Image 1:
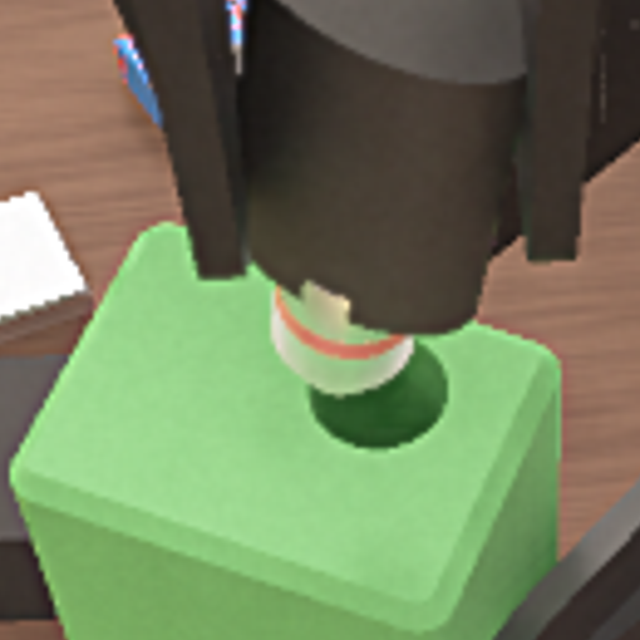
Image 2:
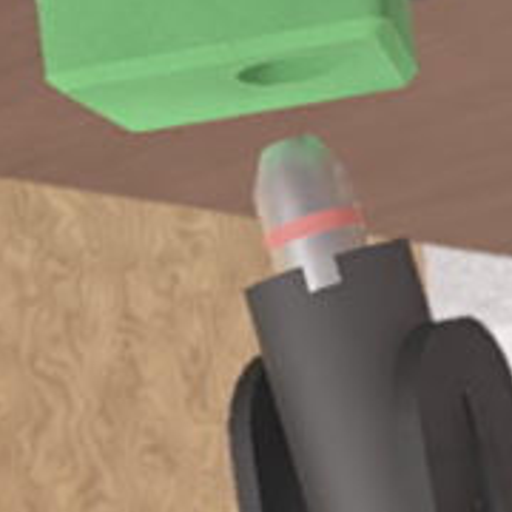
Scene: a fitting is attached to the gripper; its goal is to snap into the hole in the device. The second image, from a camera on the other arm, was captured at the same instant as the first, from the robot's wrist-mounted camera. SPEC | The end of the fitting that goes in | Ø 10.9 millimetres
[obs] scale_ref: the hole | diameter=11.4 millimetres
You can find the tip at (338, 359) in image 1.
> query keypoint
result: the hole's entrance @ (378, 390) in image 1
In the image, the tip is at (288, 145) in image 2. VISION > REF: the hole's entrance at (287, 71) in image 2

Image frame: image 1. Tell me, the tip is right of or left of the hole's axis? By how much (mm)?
Left, 2.9 mm

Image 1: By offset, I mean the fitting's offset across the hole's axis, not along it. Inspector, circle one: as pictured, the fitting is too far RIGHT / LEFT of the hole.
Left
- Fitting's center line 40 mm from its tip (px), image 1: (388, 34)
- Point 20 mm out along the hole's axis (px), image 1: (361, 237)

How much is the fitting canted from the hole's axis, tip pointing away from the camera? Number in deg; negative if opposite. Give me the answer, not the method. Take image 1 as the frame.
+4

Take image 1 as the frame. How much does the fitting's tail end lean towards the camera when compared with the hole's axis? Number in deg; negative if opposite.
+4
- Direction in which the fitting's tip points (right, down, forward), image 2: [-0.29, -0.95, 0.12]
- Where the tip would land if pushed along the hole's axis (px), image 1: (345, 414)

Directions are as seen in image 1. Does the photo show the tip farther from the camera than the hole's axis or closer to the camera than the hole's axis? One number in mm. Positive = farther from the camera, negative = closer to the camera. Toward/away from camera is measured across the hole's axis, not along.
-2.0
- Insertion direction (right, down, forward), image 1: [-0.04, 0.40, 0.91]

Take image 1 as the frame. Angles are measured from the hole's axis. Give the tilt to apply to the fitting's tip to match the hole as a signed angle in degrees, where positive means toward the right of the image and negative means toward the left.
+9°
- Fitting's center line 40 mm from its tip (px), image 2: (393, 488)
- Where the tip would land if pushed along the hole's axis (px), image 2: (279, 79)
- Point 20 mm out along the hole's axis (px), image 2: (310, 248)

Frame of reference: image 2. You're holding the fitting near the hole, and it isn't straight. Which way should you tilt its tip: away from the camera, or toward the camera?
toward

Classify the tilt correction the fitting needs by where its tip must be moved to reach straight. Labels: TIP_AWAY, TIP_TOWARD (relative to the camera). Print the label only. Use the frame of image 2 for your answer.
TIP_TOWARD

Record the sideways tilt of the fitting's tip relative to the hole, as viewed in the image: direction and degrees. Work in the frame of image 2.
Left, 9°

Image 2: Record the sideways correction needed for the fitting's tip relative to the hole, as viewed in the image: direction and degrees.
Right, 9°
